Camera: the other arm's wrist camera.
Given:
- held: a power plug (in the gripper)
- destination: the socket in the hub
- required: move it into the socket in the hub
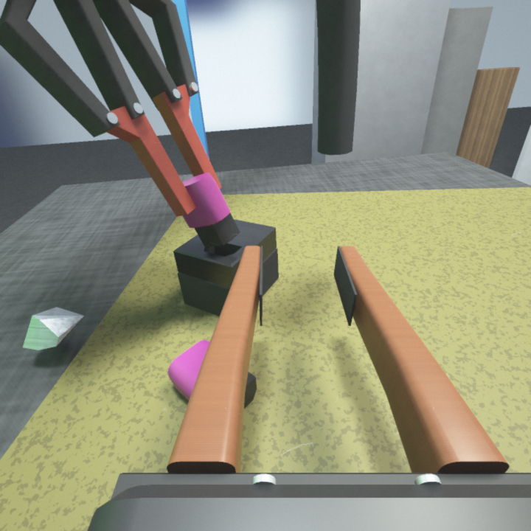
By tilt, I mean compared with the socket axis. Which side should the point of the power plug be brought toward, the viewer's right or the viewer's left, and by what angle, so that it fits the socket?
The viewer's left, 19°

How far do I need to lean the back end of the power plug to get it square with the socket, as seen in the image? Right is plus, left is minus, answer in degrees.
19°

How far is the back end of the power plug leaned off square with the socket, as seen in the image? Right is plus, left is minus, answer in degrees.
-19°

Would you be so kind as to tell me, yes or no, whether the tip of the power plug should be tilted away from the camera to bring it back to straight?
Yes

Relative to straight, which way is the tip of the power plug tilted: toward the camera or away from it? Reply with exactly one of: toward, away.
toward
